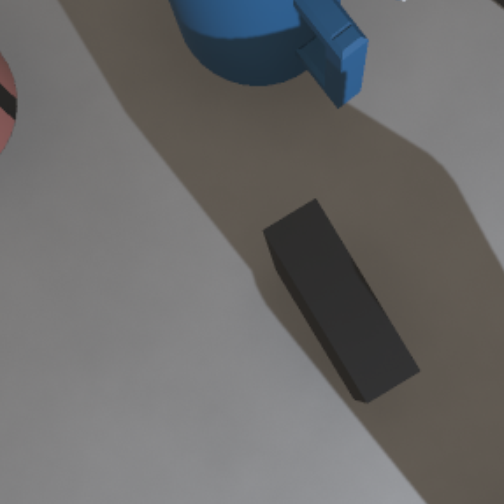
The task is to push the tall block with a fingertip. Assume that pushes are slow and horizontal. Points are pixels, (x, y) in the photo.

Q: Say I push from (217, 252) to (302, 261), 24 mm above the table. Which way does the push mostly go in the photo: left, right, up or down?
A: right

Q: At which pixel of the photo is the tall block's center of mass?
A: (337, 313)

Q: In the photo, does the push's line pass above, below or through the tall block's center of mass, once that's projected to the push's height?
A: Above it

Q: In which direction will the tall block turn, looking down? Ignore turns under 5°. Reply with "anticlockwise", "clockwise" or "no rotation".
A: clockwise
